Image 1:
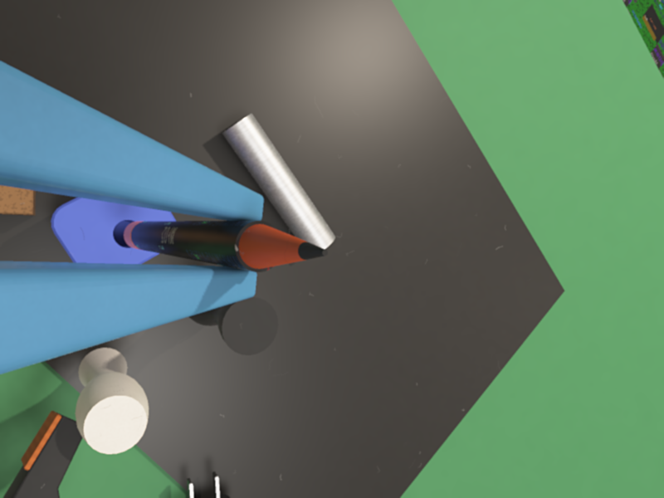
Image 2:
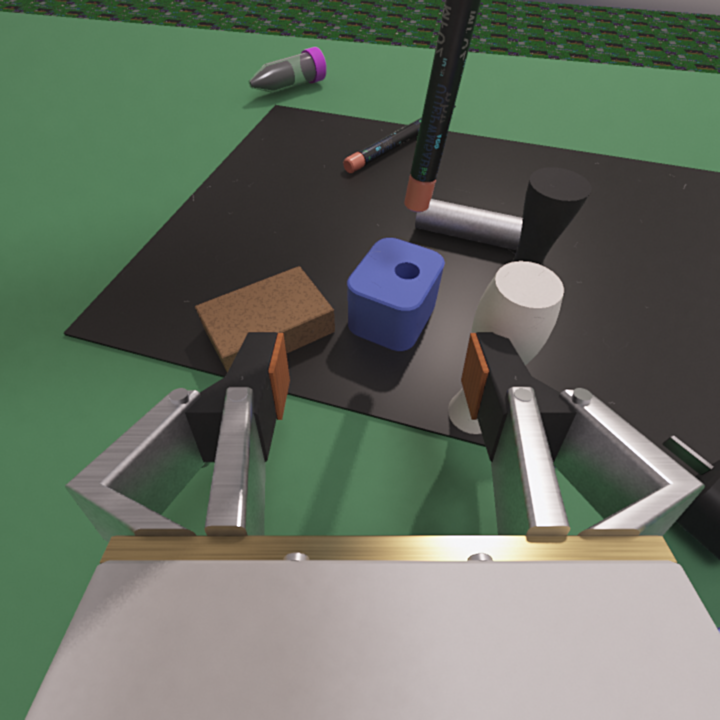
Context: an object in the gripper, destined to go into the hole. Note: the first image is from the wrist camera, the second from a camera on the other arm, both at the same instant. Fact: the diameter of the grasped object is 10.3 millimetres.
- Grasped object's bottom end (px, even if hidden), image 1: (137, 235)
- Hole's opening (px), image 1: (128, 233)
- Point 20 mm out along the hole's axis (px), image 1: (133, 234)
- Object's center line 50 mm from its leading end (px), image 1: (176, 238)
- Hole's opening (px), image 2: (407, 270)
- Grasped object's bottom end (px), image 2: (416, 206)
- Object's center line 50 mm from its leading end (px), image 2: (448, 64)
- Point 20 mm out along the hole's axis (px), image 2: (411, 235)
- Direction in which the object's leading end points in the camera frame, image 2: [-0.11, 0.63, 0.77]
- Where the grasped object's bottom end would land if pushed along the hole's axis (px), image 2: (407, 270)
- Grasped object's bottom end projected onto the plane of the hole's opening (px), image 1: (128, 234)
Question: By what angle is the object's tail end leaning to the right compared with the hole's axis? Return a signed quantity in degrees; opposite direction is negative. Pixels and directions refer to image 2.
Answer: 4.9
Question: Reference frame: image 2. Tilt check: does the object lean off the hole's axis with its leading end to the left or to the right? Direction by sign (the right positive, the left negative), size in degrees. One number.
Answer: -4.9
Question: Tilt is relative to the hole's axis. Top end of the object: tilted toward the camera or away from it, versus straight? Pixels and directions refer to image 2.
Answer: Away
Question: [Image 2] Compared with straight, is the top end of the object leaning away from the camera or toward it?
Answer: Away
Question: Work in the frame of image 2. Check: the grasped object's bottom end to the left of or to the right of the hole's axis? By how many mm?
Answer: Right, 0.2 mm
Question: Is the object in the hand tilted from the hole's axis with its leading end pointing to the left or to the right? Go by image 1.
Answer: Left
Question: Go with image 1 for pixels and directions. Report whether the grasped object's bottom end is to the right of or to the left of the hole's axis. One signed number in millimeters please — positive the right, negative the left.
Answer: 0.2
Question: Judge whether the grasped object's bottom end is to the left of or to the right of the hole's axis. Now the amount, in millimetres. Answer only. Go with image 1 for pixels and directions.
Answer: Right, 0.2 mm
